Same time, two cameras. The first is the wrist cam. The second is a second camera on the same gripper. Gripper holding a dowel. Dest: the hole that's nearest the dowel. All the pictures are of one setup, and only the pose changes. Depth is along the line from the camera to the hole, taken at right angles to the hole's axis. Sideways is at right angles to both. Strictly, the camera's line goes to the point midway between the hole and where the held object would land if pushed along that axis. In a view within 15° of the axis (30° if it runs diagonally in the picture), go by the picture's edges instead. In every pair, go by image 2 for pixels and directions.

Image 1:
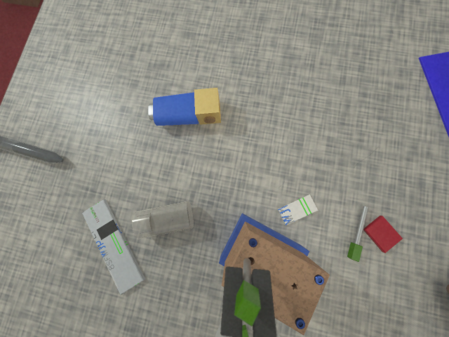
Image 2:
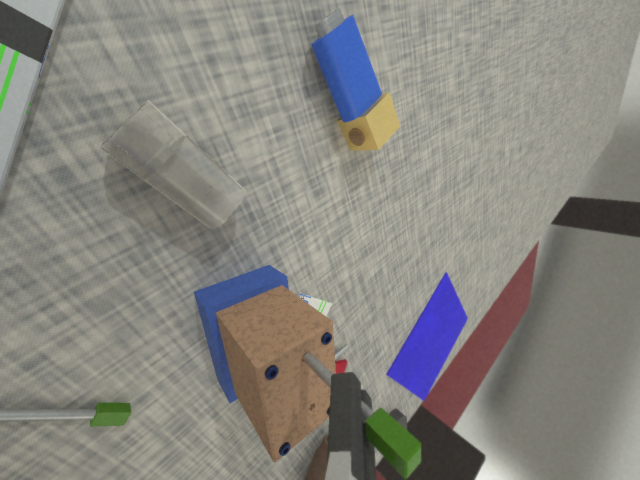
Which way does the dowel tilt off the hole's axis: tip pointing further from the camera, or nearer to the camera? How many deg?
further, 3.6 degrees

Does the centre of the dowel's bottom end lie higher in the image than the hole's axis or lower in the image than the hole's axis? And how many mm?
higher, 0.2 mm

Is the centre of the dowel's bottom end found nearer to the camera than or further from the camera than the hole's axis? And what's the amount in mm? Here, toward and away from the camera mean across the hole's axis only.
nearer, 2.4 mm

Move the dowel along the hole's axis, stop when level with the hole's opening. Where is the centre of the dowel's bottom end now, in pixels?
[304, 353]

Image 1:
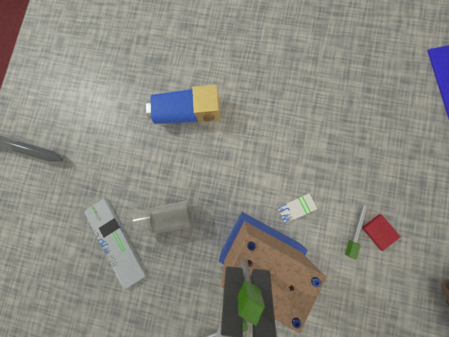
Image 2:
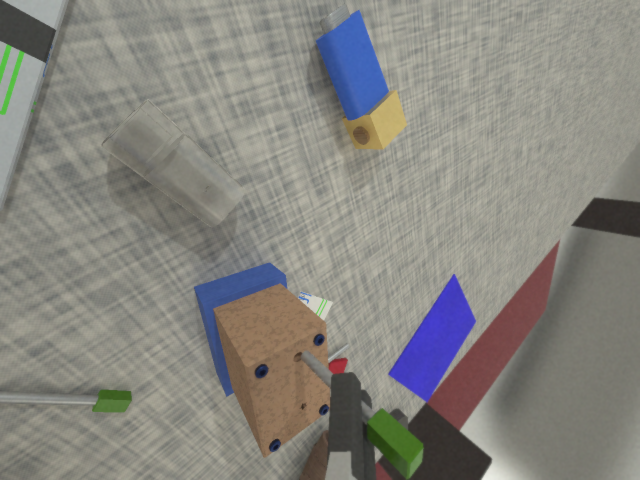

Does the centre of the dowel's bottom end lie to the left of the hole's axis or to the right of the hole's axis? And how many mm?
right, 2.5 mm

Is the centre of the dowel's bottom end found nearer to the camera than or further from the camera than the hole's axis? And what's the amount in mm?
nearer, 3.5 mm

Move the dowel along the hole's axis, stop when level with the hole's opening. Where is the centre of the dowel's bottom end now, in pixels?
[299, 348]
